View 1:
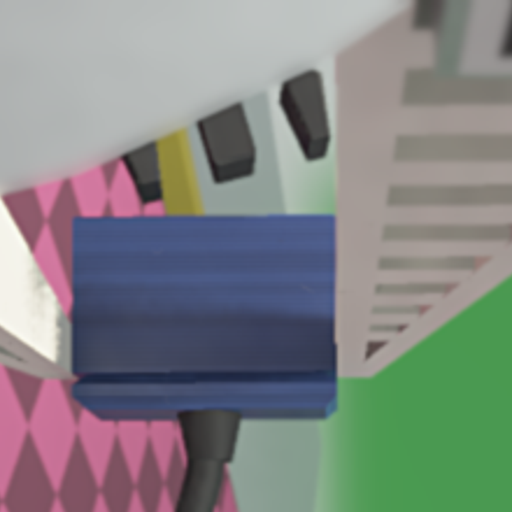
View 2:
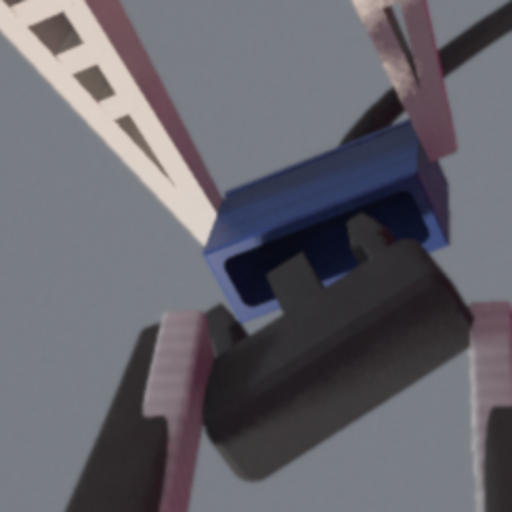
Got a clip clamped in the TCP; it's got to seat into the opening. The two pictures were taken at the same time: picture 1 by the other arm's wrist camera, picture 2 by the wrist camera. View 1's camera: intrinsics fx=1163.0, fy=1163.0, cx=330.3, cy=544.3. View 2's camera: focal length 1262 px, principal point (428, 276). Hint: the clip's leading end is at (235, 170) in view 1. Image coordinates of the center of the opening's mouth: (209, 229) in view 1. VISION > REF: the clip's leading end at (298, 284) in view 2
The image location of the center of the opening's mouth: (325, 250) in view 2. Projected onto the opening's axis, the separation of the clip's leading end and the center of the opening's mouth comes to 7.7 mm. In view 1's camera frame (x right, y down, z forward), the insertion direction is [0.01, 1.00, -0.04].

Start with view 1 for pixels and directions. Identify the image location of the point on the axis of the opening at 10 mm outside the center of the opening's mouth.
(209, 153)
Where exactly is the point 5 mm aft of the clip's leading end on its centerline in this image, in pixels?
(224, 134)
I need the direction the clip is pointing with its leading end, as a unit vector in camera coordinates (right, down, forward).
[0.29, 0.96, -0.02]
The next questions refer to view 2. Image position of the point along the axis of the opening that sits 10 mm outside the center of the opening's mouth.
(320, 282)
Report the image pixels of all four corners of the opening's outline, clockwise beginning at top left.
(219, 260), (409, 187), (433, 240), (246, 310)
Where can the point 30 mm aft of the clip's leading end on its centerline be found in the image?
(339, 369)
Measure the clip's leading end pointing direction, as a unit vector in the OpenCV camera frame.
[-0.25, -0.32, 0.92]
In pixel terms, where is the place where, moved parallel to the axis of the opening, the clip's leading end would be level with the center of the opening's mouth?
(303, 259)
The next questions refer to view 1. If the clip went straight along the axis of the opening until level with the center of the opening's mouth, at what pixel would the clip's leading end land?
(236, 229)
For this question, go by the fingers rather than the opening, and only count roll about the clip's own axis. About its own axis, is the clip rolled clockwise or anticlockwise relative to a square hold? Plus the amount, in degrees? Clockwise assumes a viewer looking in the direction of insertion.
anticlockwise, 28°
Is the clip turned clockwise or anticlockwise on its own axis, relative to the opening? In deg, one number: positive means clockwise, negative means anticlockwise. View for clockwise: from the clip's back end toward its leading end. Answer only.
-6
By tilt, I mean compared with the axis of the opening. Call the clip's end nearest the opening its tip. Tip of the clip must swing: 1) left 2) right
1
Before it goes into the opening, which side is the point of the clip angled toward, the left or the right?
It's angled toward the right.
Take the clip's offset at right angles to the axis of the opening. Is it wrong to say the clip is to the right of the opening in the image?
No
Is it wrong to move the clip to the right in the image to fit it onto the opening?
Yes
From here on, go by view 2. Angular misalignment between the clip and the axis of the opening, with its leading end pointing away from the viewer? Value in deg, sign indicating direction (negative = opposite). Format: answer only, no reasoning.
11
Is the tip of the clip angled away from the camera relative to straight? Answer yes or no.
yes
